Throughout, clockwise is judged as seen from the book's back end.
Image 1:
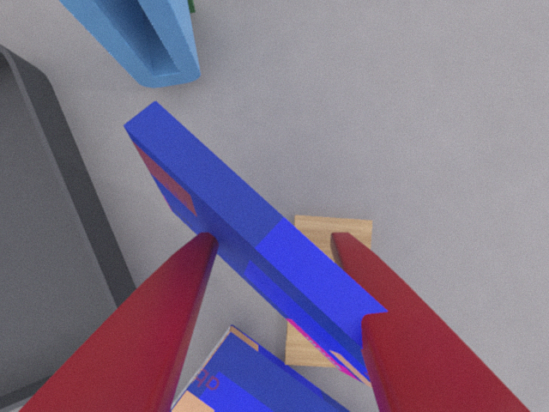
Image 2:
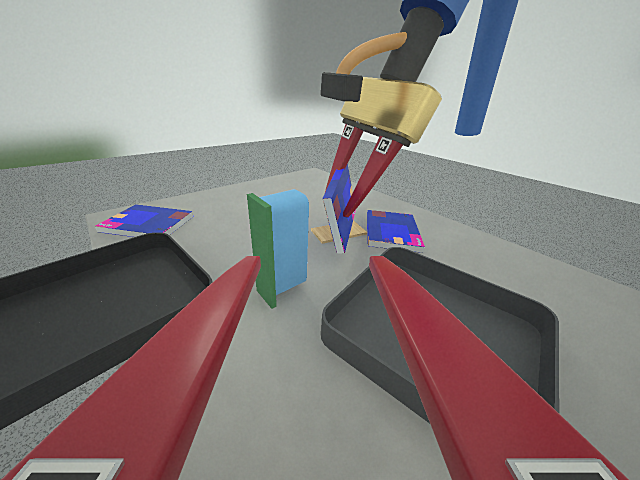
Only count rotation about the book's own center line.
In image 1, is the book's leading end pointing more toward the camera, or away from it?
Away
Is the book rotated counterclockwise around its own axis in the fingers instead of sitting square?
No
